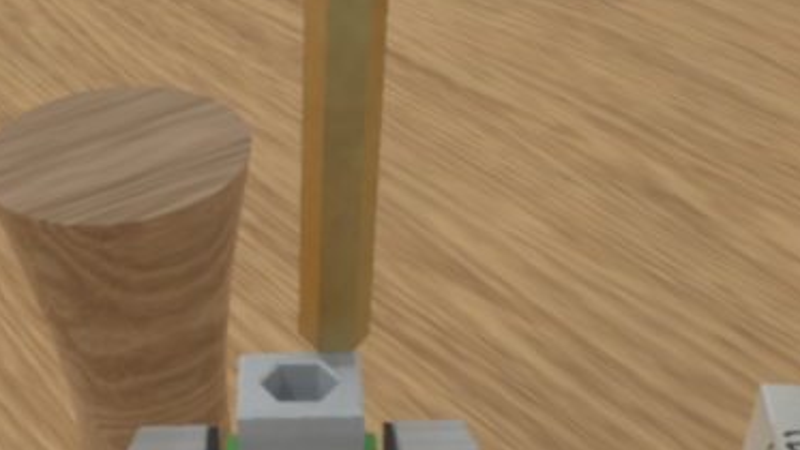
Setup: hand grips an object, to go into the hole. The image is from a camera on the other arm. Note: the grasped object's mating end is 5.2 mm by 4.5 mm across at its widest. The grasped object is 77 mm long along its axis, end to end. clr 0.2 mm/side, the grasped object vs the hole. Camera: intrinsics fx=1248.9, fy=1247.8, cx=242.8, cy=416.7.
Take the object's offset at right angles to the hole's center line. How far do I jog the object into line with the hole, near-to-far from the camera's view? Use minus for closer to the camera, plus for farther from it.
-3.3 mm
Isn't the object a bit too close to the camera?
No
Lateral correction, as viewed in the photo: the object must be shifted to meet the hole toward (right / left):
Left
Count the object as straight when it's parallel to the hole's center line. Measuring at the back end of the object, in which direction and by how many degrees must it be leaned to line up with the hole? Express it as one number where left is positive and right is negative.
+2°
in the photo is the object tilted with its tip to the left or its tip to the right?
left
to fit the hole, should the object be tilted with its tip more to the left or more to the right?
right
